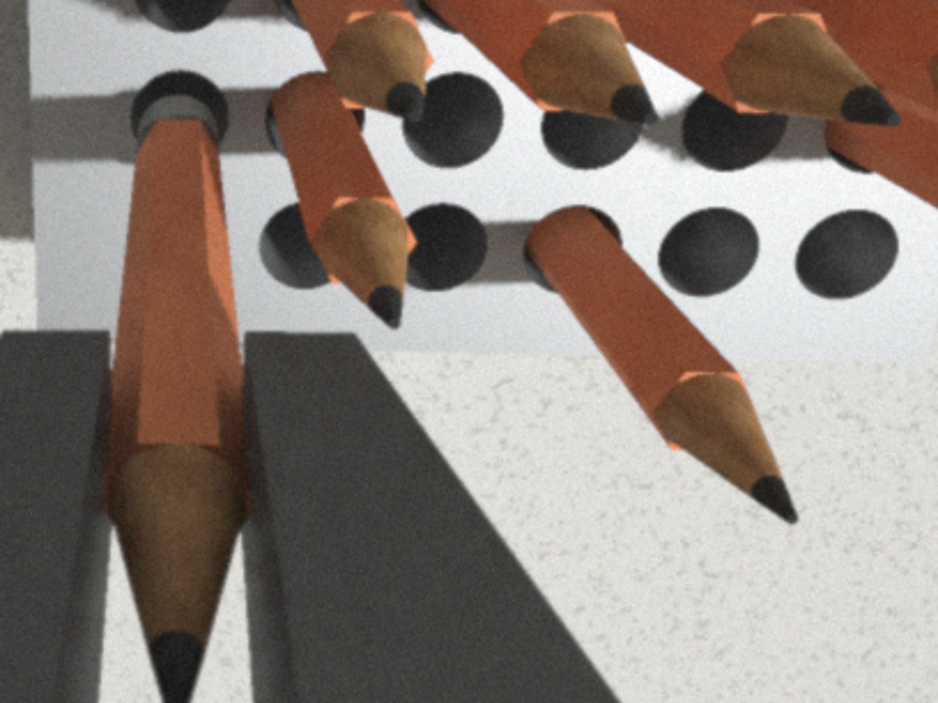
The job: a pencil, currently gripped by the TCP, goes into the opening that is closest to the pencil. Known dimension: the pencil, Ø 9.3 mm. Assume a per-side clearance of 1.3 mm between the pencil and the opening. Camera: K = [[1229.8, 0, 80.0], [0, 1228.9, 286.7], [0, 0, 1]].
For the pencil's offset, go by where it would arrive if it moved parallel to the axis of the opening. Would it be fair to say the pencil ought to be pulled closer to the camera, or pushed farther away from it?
pulled
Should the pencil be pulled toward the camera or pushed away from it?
pulled
